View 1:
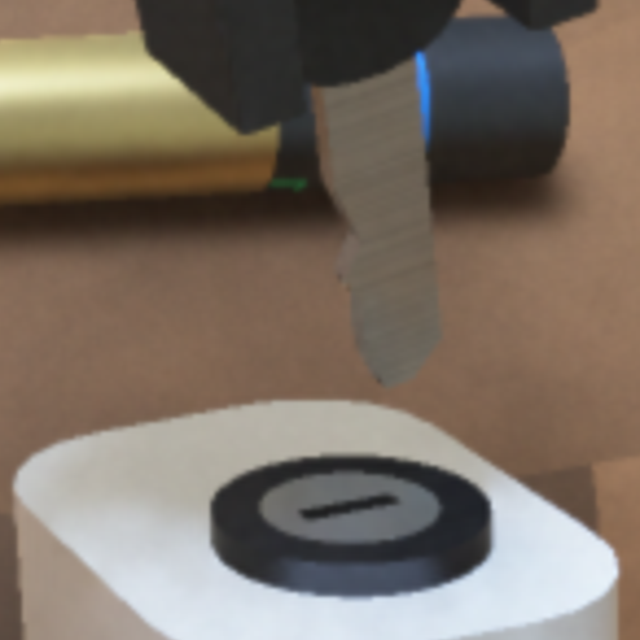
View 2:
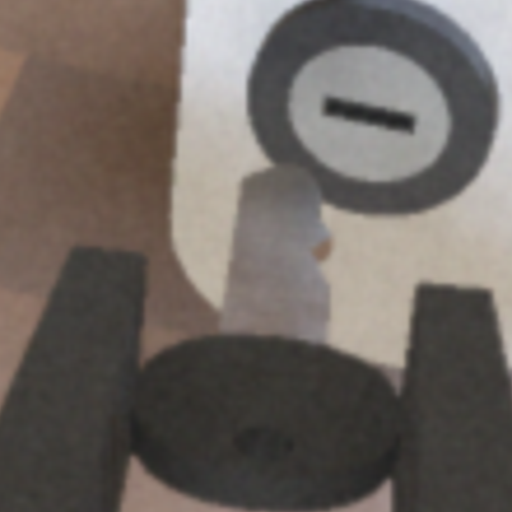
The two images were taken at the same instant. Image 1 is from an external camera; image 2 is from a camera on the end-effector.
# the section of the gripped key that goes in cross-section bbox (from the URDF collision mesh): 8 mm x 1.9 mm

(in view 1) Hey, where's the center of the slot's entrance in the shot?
[349, 507]
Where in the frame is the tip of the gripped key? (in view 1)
[393, 378]
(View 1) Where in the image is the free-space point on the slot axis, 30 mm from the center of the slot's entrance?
[336, 159]
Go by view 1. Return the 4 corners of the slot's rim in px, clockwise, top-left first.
[295, 511], [389, 493], [402, 503], [307, 521]
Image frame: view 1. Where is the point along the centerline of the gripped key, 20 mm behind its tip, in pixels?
[372, 172]
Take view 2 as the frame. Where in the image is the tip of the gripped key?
[291, 176]
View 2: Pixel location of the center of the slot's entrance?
[368, 114]
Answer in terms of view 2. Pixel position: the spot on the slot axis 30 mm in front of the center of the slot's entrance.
[288, 333]
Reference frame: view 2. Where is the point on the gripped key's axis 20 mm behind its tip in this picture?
[279, 290]
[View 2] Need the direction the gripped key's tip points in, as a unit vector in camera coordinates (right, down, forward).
[0.03, -0.34, 0.94]
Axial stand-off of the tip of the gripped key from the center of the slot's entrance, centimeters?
1.04 cm
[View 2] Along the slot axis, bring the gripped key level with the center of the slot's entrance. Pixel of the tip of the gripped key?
[319, 107]
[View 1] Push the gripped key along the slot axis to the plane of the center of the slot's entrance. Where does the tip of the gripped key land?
[396, 496]
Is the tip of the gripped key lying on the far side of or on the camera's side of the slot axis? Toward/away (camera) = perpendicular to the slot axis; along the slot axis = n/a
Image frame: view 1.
far side
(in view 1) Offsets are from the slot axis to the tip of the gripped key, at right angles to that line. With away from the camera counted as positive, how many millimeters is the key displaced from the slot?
2.3 mm
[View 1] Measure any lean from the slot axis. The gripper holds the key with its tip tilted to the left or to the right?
The tip is tilted to the right.
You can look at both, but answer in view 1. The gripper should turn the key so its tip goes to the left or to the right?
So the tip goes to the left.
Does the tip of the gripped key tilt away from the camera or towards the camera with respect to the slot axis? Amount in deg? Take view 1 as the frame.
14.8° away
